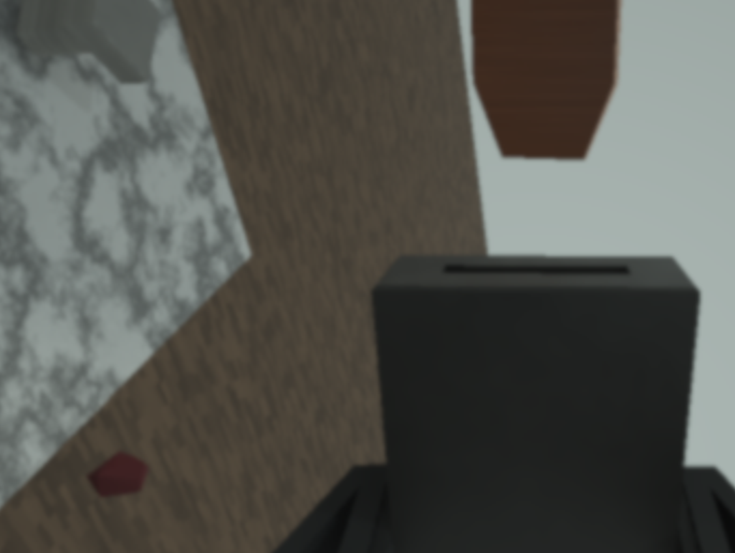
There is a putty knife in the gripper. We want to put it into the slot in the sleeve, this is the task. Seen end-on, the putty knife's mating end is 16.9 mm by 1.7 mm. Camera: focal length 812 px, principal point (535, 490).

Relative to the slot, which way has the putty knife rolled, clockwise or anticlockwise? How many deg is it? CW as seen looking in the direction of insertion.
19° clockwise
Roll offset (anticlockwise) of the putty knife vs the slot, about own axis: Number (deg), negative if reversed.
-19
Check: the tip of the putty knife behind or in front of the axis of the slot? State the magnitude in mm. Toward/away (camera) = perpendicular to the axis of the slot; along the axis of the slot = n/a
17.4 mm behind
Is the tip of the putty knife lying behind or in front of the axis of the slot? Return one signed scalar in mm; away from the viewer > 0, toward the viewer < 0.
17.4
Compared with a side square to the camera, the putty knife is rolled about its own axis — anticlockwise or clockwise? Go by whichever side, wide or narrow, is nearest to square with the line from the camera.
clockwise
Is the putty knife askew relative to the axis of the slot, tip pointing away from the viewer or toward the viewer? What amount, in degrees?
0°
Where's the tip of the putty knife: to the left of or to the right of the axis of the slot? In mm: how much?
0.7 mm right
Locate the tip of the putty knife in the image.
(543, 159)
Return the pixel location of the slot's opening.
(536, 269)
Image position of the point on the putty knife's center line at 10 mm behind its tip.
(544, 63)
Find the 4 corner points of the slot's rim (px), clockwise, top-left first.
(445, 265), (627, 266), (631, 274), (440, 273)
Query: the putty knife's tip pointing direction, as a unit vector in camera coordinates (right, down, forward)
[0.00, 0.89, 0.45]
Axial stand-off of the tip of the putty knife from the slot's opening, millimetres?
9.3 mm
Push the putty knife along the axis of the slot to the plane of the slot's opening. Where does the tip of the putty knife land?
(542, 240)
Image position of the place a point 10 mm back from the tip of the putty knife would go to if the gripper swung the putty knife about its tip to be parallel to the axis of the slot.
(544, 63)
